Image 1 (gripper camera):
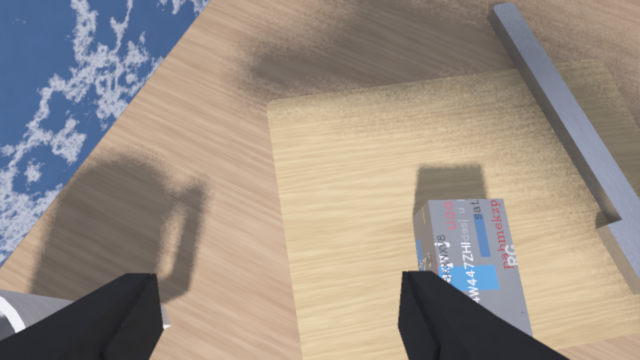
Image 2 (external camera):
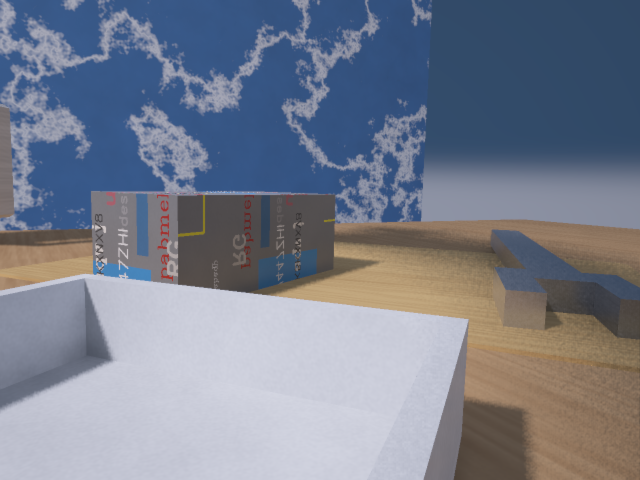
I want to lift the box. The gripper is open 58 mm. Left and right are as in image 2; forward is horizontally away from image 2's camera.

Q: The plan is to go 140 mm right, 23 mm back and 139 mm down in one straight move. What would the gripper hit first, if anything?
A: The box
